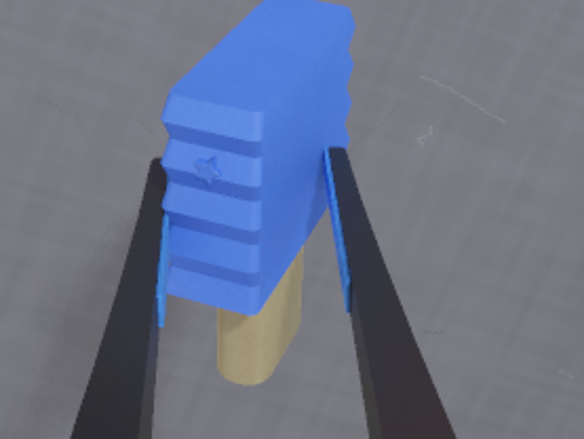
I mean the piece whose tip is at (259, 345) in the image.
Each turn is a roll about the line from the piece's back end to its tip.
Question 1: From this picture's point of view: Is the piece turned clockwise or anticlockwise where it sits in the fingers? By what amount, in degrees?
24.9° clockwise
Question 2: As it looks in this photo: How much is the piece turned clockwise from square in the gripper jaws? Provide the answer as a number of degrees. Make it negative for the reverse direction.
24.9
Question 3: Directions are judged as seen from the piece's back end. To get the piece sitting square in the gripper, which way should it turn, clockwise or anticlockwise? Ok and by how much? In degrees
24.9° anticlockwise
